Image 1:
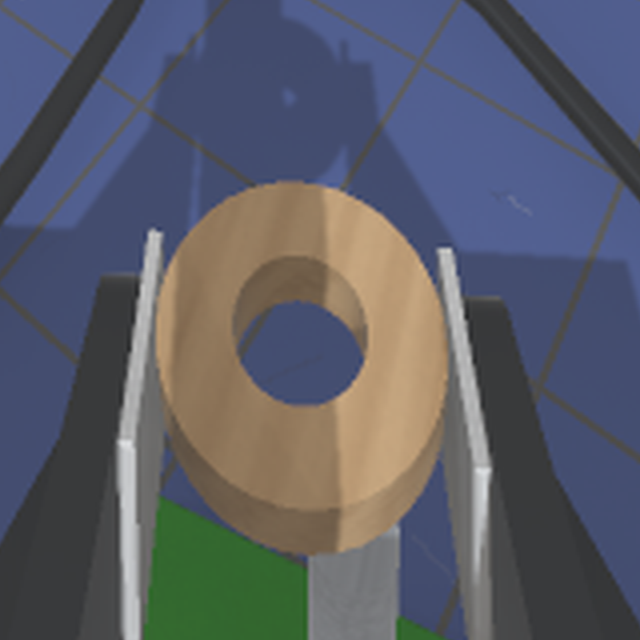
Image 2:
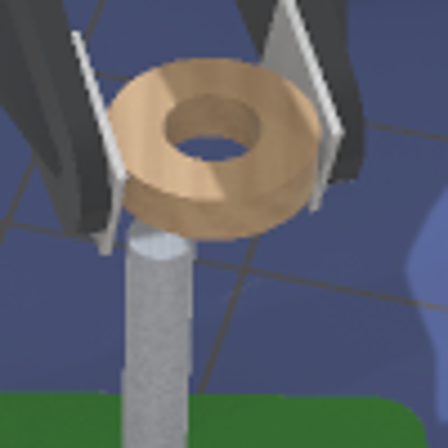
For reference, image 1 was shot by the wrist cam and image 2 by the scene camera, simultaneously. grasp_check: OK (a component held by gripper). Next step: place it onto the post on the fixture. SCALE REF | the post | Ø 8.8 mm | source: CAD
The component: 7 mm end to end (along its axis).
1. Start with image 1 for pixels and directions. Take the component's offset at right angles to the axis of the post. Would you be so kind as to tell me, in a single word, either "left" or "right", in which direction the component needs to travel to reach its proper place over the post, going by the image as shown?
right
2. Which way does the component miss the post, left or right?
left
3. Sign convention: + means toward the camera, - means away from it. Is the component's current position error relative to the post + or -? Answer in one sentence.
The error is -.
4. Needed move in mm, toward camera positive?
4.7 mm
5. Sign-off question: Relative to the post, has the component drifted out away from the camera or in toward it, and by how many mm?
Out away from the camera, 4.7 mm
